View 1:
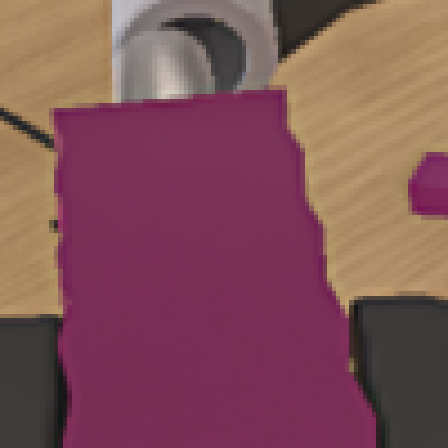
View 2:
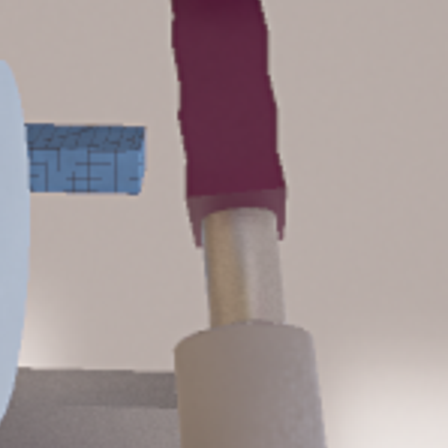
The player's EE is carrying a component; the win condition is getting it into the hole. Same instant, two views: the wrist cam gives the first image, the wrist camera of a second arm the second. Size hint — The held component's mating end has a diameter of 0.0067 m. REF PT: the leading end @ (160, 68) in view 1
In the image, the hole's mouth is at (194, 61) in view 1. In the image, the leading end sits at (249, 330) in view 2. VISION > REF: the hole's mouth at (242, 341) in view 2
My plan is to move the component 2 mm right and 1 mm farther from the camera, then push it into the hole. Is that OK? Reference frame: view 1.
Not yet. Swing the component's back end 3° left, pivoting on its leading end. Then make that move, and slide it straight in.
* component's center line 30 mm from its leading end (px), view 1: (205, 374)
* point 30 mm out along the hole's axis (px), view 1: (215, 363)
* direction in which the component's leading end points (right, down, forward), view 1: [-0.05, -0.47, 0.88]
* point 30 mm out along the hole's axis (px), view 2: (211, 29)
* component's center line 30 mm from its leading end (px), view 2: (217, 18)
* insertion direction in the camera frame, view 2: [0.07, 0.93, -0.36]
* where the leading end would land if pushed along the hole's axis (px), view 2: (250, 347)
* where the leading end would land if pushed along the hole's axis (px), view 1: (160, 56)
